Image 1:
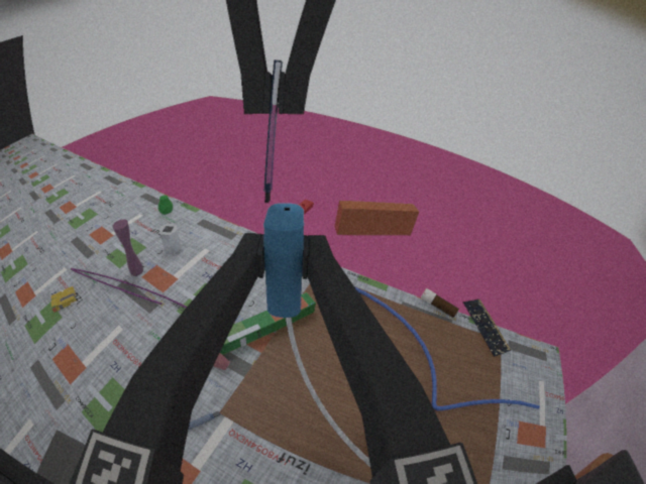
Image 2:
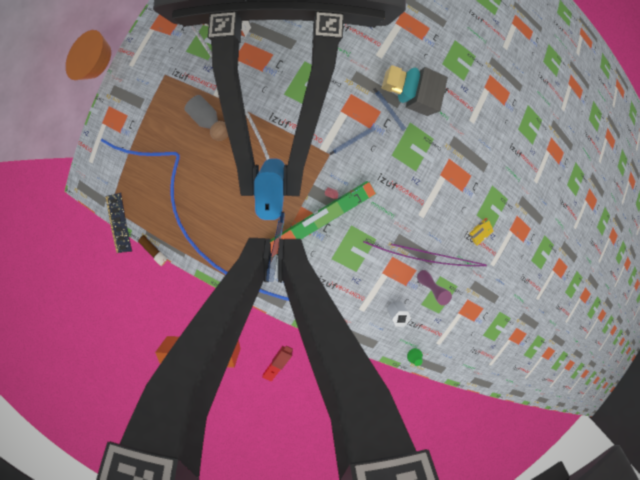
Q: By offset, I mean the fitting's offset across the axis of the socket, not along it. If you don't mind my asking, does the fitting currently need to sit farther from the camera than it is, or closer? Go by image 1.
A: closer

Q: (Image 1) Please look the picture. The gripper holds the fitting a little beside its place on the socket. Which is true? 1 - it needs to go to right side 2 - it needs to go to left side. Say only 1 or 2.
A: 1

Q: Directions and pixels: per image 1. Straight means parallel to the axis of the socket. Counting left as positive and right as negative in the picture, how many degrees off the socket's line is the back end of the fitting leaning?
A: -3°
